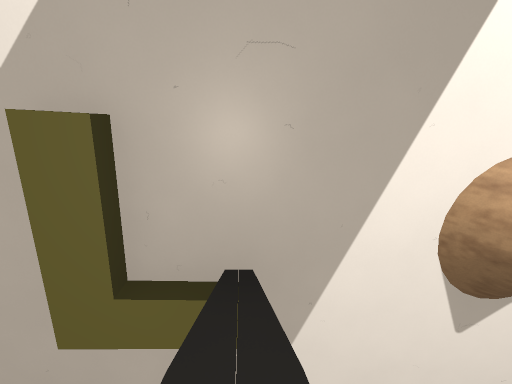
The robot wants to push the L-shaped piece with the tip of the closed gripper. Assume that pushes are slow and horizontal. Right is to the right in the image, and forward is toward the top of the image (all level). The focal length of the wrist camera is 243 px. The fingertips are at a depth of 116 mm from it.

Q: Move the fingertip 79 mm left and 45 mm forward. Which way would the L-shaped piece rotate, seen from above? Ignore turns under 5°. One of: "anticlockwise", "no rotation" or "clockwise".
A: anticlockwise

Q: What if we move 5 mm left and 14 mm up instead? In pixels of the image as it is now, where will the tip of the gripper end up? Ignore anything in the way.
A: [226, 296]

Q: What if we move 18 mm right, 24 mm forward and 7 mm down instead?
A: [275, 224]

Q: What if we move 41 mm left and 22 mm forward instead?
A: [144, 236]
